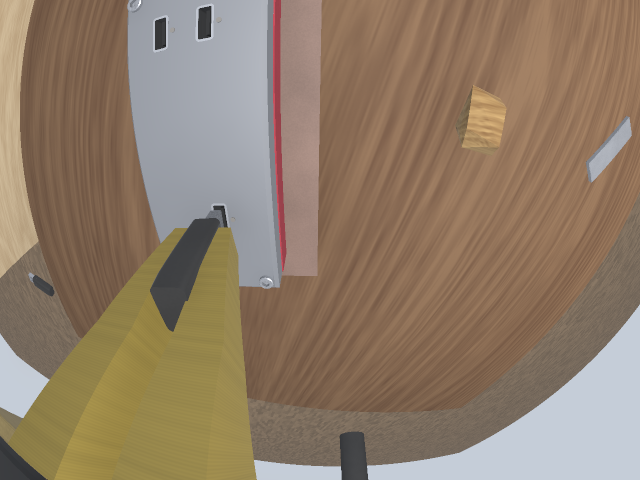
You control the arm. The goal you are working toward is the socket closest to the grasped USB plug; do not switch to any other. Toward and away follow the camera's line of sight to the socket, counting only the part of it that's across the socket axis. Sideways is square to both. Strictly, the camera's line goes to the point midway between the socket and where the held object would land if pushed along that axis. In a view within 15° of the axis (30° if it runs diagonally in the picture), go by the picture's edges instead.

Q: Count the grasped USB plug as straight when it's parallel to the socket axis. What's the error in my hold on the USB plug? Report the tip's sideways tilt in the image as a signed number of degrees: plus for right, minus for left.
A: -2.5°

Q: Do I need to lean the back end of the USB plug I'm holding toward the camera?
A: No.
